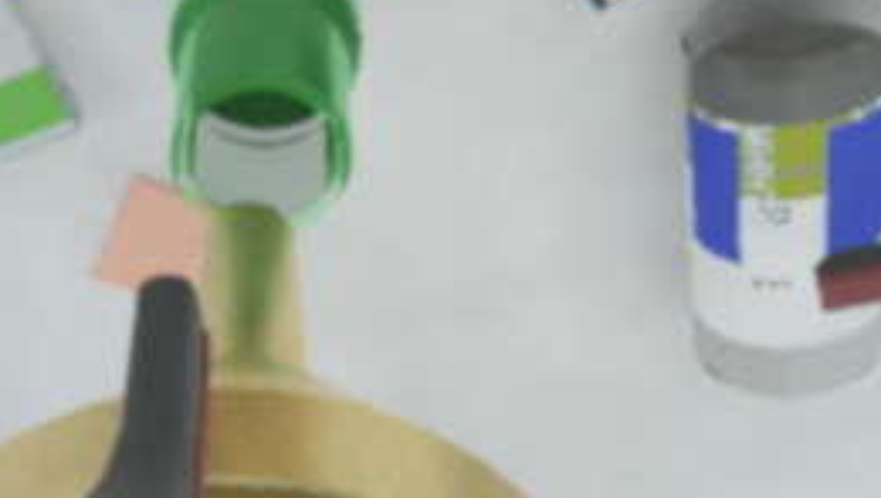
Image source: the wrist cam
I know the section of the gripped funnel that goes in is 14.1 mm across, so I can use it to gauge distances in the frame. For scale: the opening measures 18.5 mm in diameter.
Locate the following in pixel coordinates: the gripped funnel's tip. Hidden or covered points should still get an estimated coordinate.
[249, 242]
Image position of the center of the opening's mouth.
[261, 159]
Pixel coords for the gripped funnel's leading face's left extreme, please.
[202, 240]
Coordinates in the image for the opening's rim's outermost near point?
[264, 88]
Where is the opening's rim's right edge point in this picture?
[337, 162]
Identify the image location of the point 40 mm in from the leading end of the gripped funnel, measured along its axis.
[241, 459]
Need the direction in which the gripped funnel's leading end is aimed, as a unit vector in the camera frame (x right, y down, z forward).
[0.02, -0.70, 0.71]
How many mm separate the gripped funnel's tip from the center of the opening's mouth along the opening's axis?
9 mm
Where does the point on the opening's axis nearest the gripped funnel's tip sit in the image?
[260, 200]
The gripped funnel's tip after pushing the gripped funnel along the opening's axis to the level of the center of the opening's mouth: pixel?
[250, 201]
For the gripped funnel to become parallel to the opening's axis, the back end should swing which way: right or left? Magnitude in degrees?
0°
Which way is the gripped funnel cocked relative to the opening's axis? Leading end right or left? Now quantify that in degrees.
0°
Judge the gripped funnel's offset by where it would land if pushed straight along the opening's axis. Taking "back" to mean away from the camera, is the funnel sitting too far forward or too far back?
too far back
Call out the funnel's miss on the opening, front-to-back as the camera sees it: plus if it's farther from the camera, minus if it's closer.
+6 mm
